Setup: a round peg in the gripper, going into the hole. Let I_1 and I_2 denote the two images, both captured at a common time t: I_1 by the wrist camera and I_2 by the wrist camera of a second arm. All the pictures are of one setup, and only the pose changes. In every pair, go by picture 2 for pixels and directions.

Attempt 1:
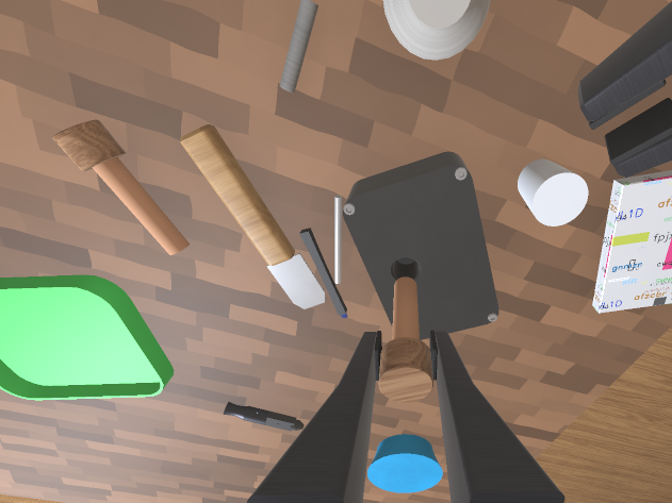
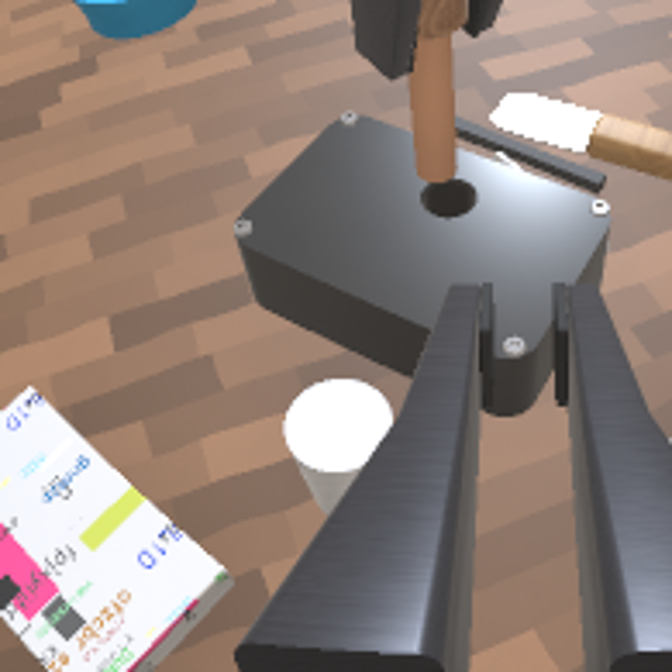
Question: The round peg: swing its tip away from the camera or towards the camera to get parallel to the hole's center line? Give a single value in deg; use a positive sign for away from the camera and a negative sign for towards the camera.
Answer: 0.4

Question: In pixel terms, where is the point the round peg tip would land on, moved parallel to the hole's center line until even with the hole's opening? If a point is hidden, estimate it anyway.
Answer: (437,188)

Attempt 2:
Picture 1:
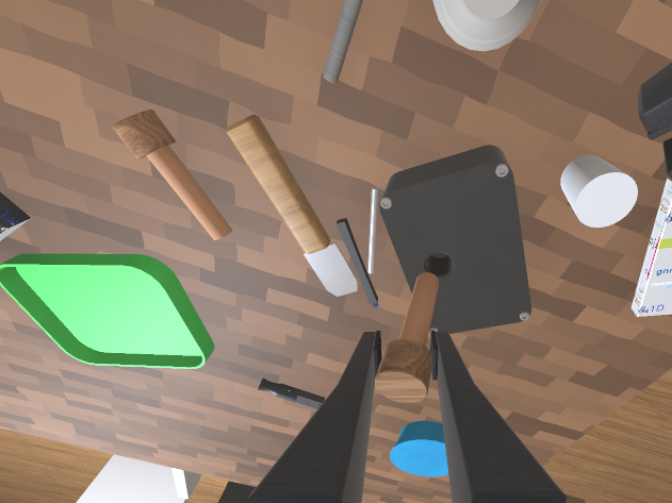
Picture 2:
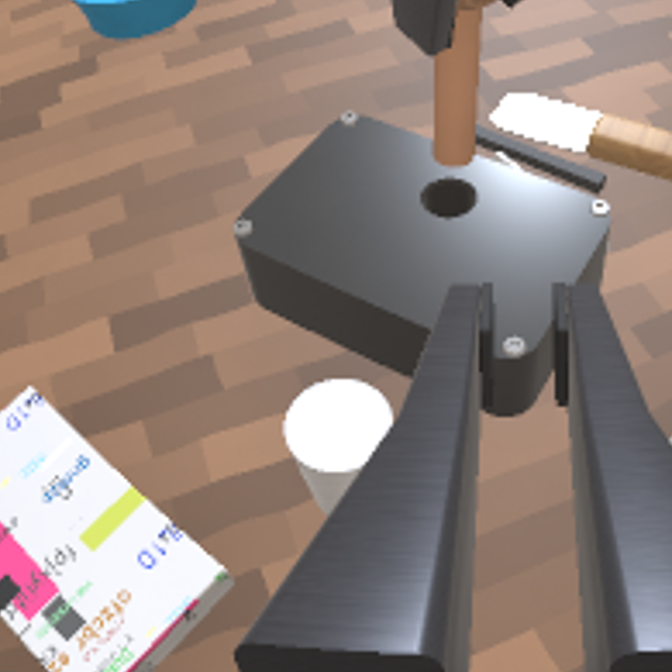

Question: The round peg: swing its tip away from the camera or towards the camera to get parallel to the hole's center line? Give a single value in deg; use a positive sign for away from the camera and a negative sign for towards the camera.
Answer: 5.8

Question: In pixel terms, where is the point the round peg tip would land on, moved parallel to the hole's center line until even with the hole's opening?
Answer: (454,182)

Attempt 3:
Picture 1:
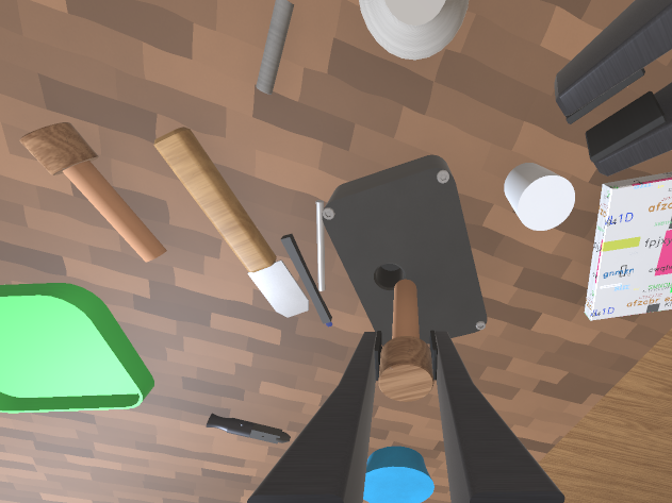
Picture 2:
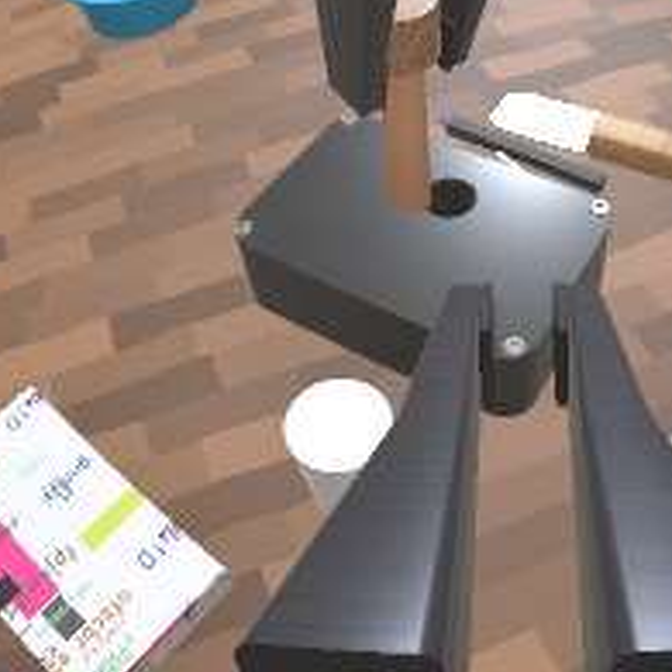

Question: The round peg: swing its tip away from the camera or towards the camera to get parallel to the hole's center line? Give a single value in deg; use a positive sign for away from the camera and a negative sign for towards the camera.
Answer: -0.1

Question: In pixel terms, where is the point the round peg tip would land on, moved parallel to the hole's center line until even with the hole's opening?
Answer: (411,198)

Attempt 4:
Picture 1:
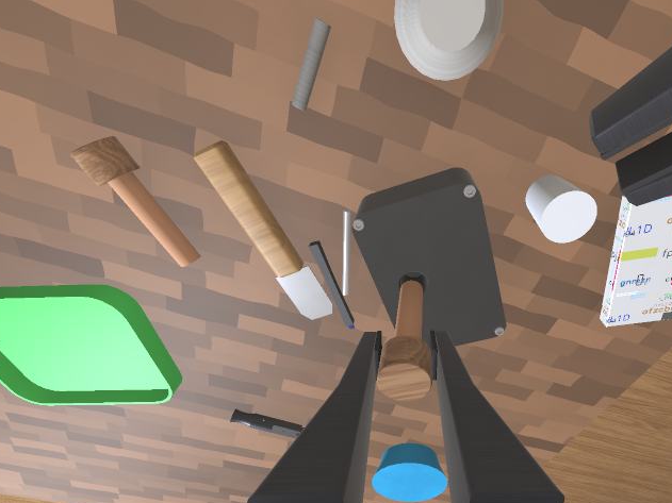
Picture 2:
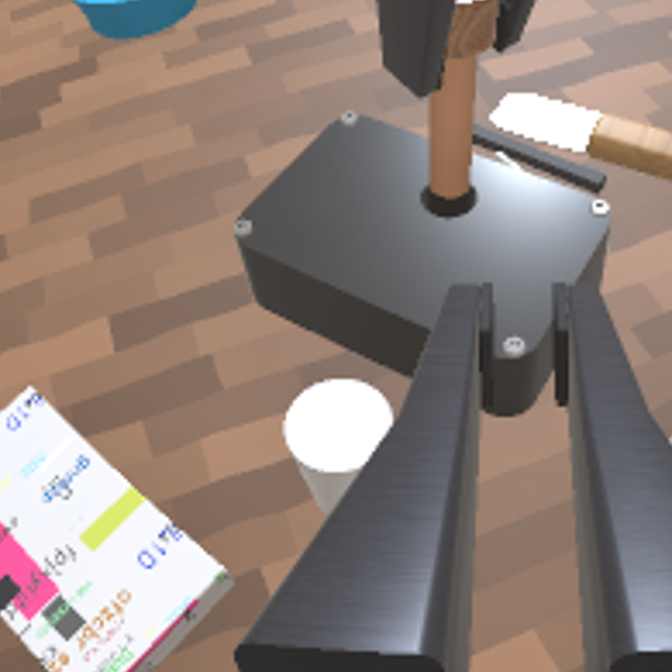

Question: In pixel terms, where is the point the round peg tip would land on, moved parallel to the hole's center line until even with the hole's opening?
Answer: (449,193)
